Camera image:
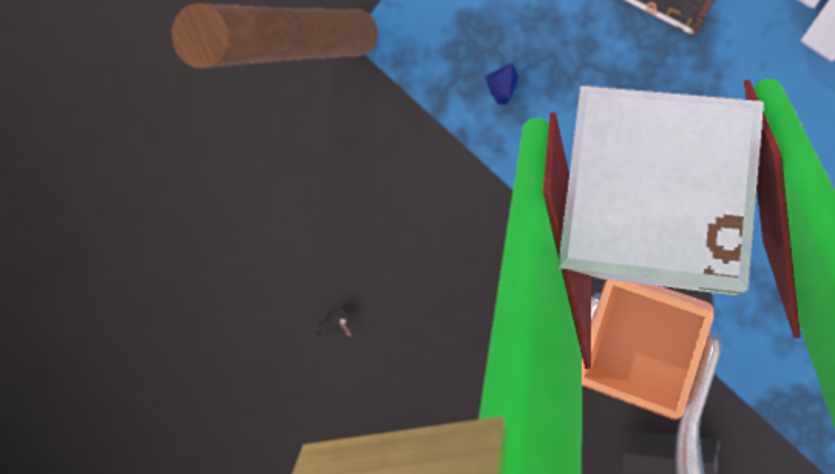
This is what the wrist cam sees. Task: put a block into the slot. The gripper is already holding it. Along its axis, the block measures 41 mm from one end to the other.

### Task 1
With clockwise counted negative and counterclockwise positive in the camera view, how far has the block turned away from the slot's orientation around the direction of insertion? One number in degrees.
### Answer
+12°
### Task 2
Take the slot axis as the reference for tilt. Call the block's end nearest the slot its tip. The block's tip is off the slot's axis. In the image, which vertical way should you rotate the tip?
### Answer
Up
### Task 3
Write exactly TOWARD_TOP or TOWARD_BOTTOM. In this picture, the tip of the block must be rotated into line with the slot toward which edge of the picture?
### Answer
TOWARD_TOP
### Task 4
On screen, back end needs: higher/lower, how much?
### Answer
Lower, 6°
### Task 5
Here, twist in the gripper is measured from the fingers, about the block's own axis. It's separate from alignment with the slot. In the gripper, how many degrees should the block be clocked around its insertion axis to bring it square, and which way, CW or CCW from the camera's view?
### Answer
15° CCW
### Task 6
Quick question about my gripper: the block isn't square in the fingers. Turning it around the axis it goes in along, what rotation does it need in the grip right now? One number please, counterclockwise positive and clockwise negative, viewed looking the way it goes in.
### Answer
15°
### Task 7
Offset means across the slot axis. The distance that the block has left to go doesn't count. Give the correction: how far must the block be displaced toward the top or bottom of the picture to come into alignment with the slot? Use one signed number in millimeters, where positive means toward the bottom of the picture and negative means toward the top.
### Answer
+25.0 mm
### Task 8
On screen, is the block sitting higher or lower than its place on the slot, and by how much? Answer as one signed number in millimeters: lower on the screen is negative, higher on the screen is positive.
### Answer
+25.0 mm
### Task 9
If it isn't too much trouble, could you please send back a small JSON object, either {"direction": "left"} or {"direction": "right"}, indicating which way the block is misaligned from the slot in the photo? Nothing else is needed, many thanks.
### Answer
{"direction": "right"}
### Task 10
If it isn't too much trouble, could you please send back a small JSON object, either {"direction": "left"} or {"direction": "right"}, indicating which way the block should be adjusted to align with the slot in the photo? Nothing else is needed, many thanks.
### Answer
{"direction": "left"}
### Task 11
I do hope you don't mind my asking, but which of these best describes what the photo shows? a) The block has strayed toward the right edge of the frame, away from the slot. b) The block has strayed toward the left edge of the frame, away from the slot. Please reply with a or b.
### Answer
a
